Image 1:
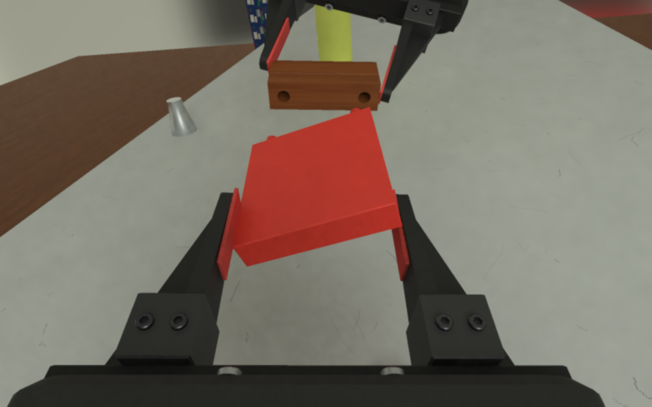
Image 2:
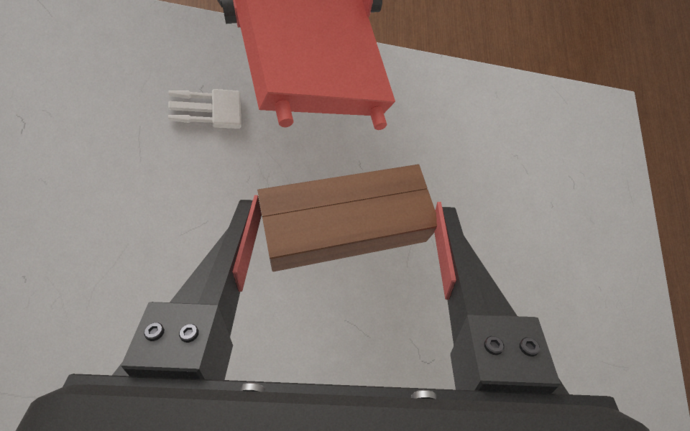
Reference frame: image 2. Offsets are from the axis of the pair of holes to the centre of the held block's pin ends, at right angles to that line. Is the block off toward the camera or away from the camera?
away from the camera
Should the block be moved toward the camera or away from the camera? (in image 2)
toward the camera
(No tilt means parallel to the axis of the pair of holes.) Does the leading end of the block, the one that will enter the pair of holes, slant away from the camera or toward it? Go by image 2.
away
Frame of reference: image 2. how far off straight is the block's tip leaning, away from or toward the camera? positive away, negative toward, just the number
+6°
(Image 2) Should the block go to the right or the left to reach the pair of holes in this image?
The left
